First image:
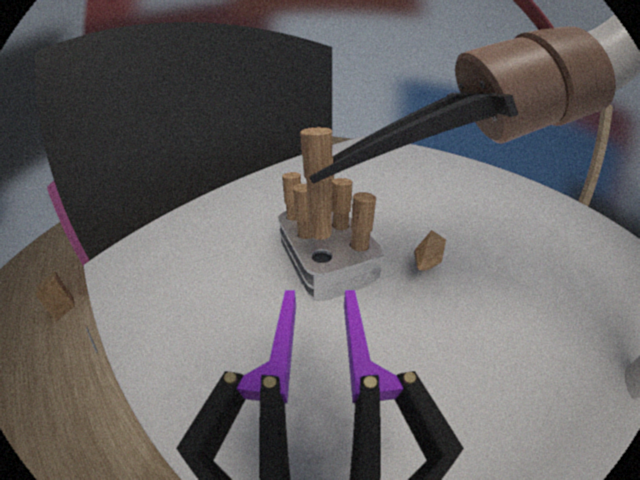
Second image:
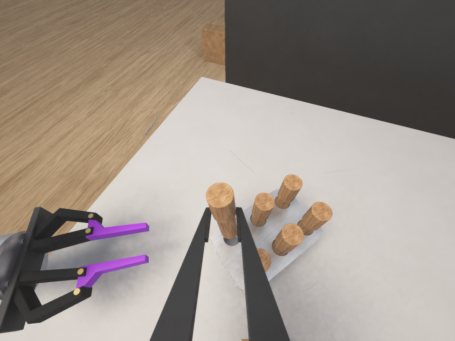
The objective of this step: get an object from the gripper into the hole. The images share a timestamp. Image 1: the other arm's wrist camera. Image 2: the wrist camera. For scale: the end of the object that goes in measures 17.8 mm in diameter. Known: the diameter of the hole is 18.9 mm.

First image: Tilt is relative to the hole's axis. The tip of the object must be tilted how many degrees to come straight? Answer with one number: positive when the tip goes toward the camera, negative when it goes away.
+5°
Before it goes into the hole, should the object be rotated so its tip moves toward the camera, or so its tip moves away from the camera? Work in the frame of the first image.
It should be rotated so its tip moves toward the camera.
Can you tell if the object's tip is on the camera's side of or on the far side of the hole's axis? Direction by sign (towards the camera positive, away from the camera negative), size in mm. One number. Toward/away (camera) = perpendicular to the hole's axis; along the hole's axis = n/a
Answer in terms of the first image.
3.4
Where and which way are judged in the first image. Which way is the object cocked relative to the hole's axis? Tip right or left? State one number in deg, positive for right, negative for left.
2
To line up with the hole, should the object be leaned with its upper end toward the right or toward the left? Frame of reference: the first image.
Its upper end should be leaned toward the right.
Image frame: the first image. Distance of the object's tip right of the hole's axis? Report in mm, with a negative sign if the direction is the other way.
-0.6
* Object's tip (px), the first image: (320, 232)
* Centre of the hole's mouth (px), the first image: (321, 255)
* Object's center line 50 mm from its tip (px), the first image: (318, 177)
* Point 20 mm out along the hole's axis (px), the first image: (321, 237)
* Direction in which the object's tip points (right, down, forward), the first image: [0.04, 0.77, 0.64]
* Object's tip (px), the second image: (229, 230)
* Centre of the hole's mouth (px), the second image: (231, 237)
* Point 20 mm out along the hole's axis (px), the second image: (232, 232)
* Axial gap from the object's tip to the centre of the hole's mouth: 27.5 mm
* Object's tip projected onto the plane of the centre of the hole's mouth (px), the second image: (228, 237)
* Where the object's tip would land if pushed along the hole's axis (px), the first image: (321, 258)
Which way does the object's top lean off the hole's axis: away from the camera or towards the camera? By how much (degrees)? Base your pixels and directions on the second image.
0 degrees
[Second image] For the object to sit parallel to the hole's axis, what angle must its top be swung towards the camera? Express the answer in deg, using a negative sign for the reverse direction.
0
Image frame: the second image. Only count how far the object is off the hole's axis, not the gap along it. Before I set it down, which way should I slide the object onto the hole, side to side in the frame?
Right
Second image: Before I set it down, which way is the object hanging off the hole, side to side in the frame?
Left
